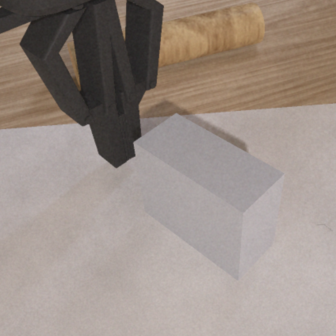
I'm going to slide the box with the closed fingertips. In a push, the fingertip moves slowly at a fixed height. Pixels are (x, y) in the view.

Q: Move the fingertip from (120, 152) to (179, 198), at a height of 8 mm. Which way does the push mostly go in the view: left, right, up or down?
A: right

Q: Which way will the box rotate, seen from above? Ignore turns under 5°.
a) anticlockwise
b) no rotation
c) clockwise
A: b
